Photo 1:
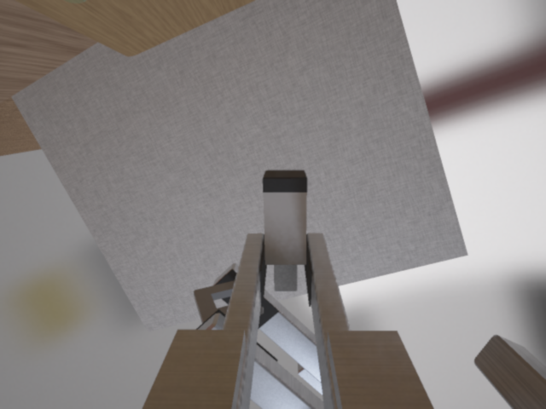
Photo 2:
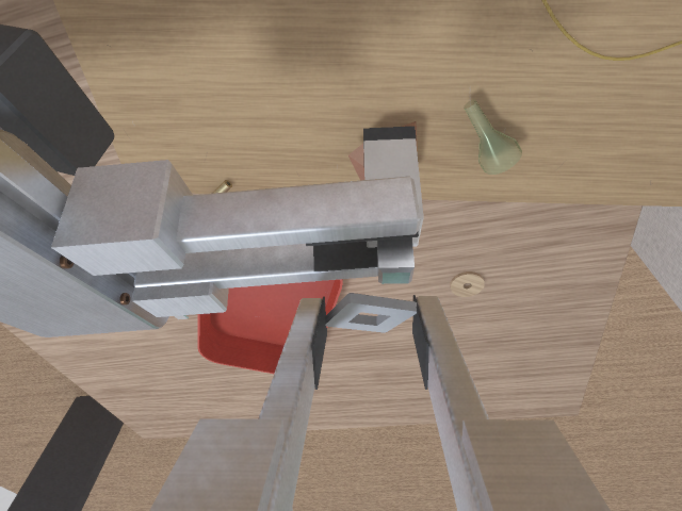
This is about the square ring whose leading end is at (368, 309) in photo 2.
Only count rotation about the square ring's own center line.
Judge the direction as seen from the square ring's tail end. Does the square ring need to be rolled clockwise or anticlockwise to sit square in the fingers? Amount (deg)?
25° anticlockwise
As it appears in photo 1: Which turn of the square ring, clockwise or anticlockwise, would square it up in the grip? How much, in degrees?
25° clockwise
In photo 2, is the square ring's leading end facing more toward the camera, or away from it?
Away
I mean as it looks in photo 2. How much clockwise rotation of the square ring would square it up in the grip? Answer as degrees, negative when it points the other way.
-25
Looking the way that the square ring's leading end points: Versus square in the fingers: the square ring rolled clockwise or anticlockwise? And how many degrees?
25° clockwise
